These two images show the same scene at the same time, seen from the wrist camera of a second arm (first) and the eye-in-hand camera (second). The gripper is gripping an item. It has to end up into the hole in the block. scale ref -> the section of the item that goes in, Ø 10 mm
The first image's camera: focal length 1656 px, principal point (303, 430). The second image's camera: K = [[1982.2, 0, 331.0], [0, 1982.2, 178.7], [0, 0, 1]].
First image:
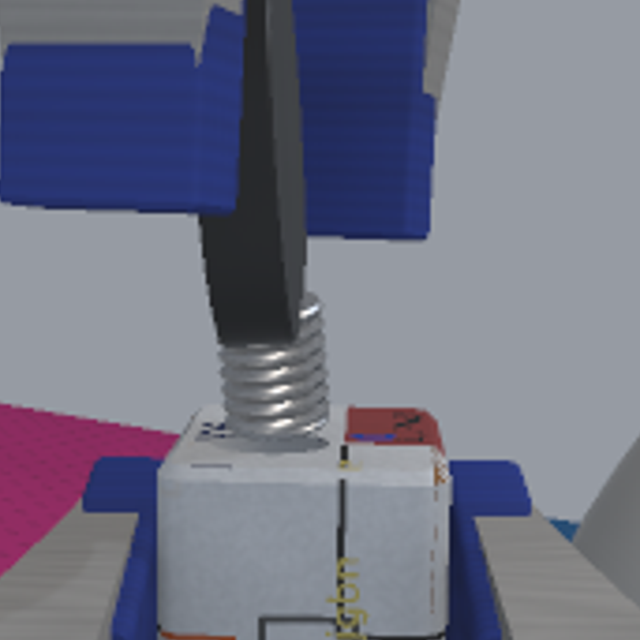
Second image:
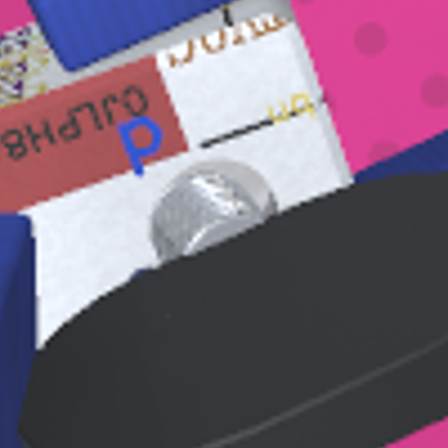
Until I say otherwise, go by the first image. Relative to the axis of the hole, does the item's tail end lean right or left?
left
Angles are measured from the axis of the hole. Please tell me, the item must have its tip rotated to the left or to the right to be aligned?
To the left.
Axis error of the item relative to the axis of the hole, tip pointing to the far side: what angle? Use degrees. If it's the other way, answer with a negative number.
11.4
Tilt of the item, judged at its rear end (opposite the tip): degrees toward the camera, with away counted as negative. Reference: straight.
11.4°
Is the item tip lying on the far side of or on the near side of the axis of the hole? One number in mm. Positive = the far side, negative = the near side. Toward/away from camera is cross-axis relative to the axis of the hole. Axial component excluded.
1.6
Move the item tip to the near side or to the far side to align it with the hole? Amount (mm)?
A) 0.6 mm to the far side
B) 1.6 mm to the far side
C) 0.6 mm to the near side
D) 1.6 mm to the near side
D
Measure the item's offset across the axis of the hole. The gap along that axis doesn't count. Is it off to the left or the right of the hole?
right
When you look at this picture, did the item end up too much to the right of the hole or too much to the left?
right
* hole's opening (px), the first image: (270, 442)
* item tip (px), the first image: (277, 422)
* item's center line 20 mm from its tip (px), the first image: (261, 209)
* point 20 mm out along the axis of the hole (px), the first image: (272, 221)
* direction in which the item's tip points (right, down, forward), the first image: [0.07, 0.93, 0.37]
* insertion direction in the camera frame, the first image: [-0.02, 0.98, 0.18]
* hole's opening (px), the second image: (218, 215)
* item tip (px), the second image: (200, 222)
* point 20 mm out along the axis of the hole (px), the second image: (232, 302)
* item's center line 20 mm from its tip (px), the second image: (265, 308)
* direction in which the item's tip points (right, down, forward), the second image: [-0.32, -0.33, 0.89]
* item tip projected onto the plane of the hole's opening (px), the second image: (199, 215)
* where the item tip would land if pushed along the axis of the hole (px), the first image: (277, 439)
